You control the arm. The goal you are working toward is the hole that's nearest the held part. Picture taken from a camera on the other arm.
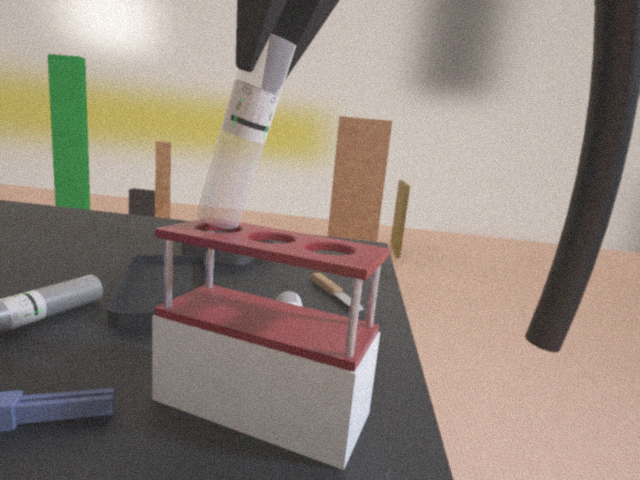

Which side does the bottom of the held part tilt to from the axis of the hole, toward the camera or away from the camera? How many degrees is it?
Away, 8.9 degrees

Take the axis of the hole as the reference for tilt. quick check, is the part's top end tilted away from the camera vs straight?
no

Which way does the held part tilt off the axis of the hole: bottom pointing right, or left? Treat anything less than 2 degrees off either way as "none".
Left

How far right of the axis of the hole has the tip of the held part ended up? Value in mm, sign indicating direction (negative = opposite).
-1.3

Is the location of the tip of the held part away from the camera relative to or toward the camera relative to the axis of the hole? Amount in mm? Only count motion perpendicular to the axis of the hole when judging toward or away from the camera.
Hard to tell from this view: probably between 8.0 mm toward and 5.0 mm away. A closer look or another angle would help.

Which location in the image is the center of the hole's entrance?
(218, 227)

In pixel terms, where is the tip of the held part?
(217, 220)

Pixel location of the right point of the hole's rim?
(241, 228)

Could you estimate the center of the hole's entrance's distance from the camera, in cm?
27.8 cm

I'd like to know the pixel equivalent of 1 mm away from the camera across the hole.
0.3

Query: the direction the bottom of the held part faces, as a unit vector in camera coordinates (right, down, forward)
[-0.35, 0.89, 0.30]

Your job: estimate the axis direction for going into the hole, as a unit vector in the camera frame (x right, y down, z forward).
[-0.09, 0.97, 0.23]

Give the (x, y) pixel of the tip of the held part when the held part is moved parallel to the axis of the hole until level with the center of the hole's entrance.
(216, 228)

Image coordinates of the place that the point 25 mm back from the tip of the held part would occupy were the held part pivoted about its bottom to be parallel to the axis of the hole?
(218, 181)
